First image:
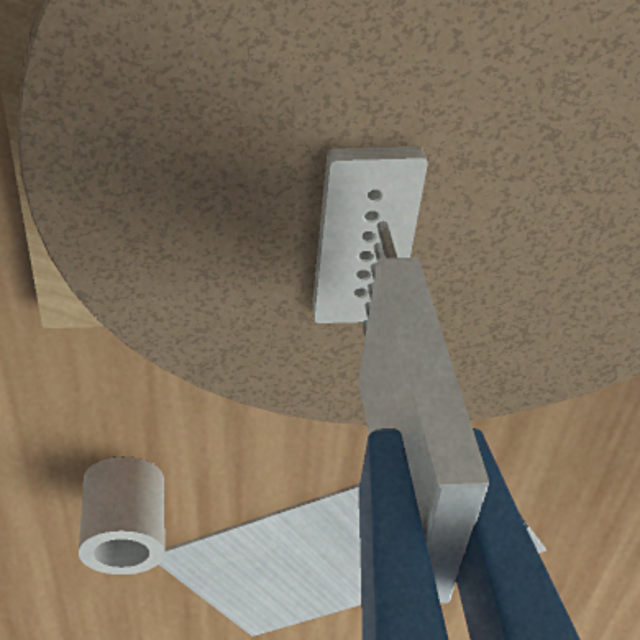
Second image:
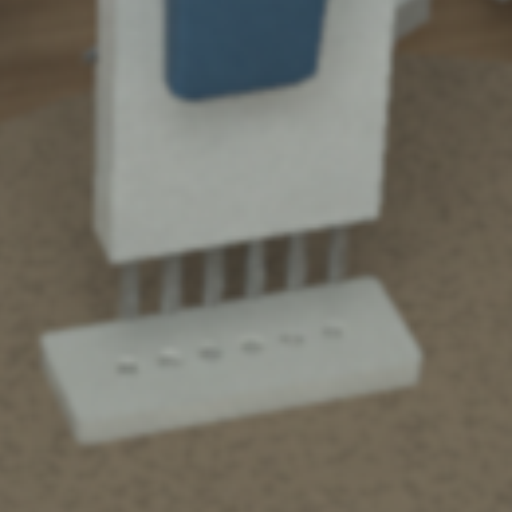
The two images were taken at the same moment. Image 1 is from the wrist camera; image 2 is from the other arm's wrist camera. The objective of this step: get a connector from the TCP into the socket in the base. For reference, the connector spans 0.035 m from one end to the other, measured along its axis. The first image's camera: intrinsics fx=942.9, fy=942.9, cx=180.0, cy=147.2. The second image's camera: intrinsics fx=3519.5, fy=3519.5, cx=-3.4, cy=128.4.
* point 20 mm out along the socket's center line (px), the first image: [398, 375]

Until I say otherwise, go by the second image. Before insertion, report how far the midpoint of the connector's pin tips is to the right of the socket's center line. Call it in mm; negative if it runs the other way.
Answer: 0.0

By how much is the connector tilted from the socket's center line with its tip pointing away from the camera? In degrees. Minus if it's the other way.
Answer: +1
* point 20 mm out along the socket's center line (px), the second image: [240, 146]
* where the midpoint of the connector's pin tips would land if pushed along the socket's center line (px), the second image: [230, 347]
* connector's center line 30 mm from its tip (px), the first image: [432, 501]
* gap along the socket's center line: 5.1 mm
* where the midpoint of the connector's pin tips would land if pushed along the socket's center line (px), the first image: [366, 247]
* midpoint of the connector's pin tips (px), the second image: [233, 297]
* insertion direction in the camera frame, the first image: [-0.02, -0.63, 0.78]
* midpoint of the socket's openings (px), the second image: [231, 347]
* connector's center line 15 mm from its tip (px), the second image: [240, 146]
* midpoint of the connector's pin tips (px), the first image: [374, 276]
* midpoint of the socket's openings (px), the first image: [367, 247]
